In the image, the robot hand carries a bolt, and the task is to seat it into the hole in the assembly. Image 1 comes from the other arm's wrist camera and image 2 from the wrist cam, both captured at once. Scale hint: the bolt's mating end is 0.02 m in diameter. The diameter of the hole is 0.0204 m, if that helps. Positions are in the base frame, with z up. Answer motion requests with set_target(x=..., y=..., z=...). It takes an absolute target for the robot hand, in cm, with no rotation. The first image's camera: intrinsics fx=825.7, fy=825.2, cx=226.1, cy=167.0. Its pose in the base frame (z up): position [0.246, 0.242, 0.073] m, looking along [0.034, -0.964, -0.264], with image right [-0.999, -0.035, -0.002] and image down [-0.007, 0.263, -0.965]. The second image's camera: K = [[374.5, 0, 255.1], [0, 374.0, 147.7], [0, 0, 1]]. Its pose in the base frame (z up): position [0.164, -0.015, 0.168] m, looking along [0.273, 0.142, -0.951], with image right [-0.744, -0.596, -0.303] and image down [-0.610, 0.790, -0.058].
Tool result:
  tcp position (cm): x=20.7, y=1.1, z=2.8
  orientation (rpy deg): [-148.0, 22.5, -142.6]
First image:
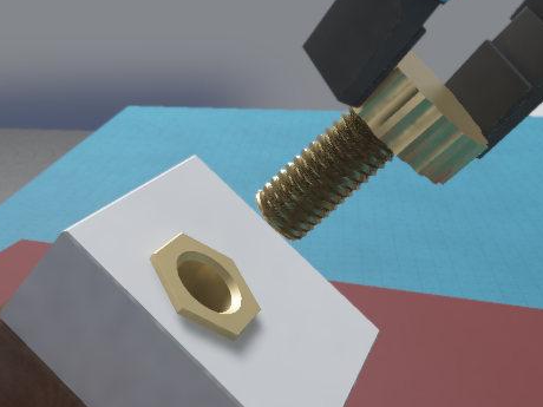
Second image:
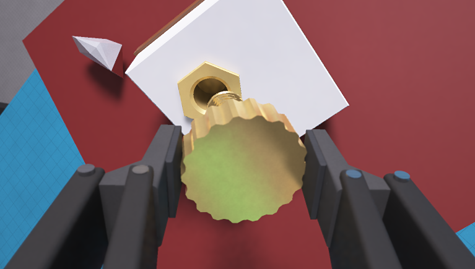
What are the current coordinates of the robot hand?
x=20.7, y=1.1, z=2.8
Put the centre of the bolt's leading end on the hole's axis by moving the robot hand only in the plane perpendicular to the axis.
set_target(x=21.1, y=1.9, z=2.9)
